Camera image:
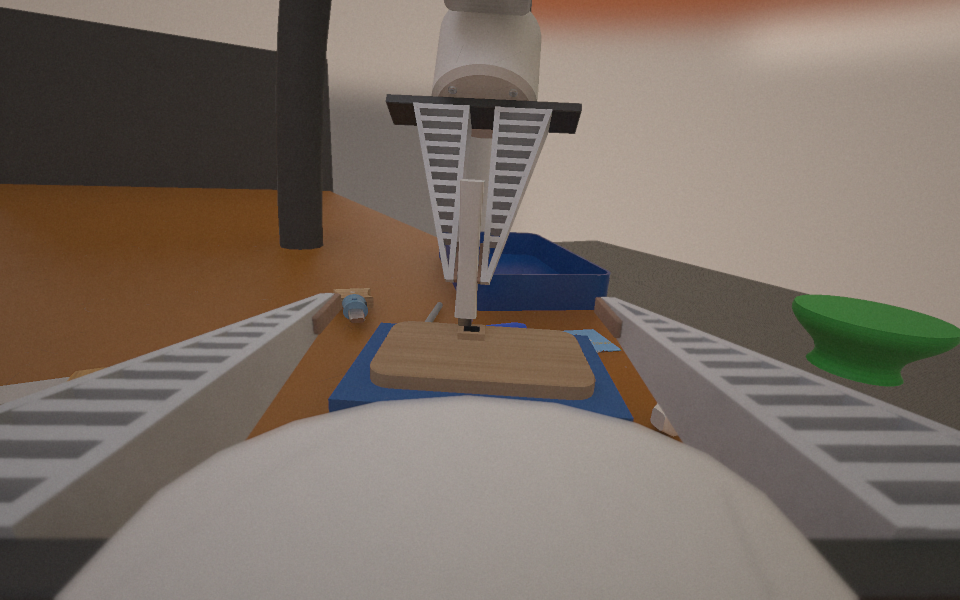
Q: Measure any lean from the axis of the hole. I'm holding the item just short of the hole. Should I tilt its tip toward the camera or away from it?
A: Toward the camera.

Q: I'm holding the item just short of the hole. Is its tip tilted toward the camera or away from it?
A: Away from the camera.

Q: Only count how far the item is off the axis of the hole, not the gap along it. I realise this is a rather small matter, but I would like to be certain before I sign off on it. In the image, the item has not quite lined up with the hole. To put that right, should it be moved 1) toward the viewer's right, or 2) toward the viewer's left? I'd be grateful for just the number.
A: 1

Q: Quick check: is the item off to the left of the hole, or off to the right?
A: It's off to the left.

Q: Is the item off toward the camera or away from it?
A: away

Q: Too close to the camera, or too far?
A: Too far.

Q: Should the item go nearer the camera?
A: Yes
